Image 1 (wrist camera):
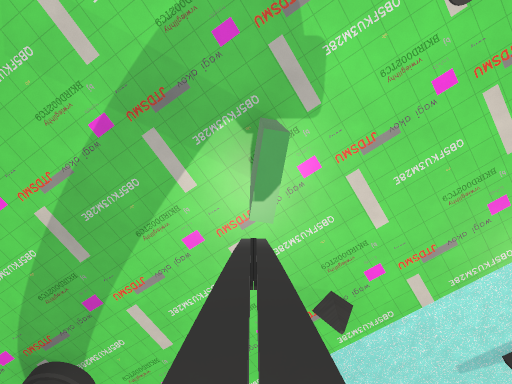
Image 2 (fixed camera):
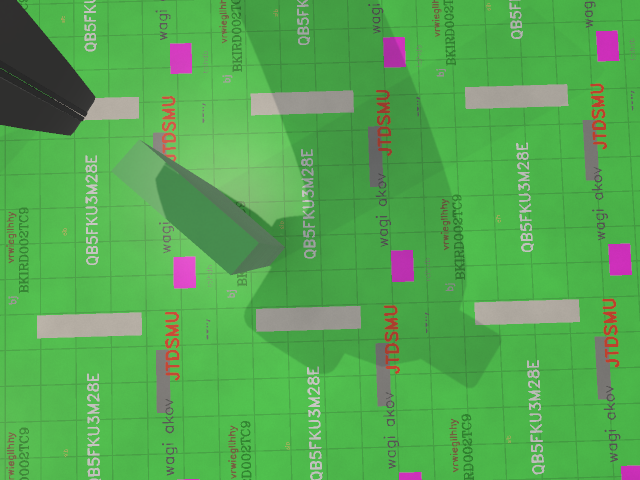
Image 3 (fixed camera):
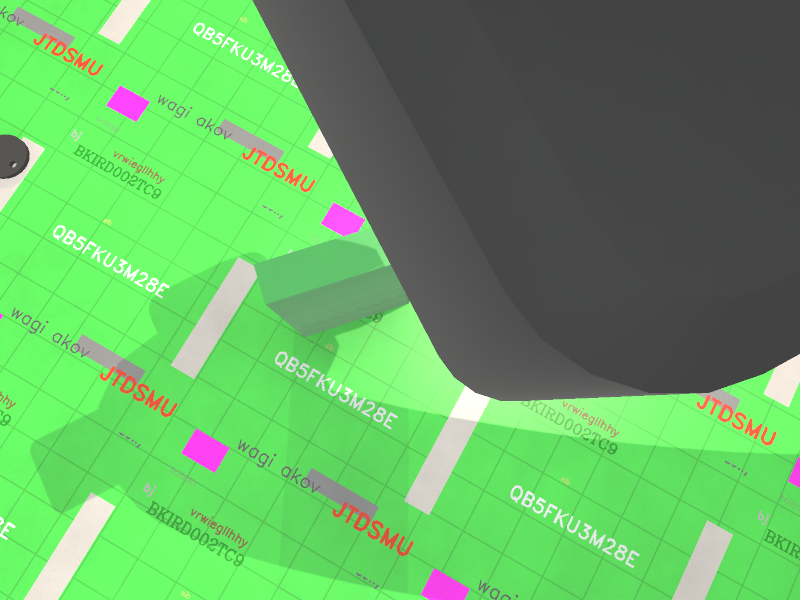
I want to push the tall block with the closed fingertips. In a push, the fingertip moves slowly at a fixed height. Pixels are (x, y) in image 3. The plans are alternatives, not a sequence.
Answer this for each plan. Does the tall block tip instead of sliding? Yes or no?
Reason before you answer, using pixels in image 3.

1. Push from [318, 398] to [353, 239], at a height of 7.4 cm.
Center of mass: [346, 287]
The push is 7.4 cm up, and the edge of the base is 1.0 cm past the center of mass.
Tipping takes table friction over about 0.1, and most tables have more.
Answer: Yes

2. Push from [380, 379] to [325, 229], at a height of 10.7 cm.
Center of mass: [346, 287]
The push is 10.7 cm up, and the edge of the base is 0.8 cm past the center of mass.
Tipping takes table friction over about 0.1, and most tables have more.
Answer: Yes
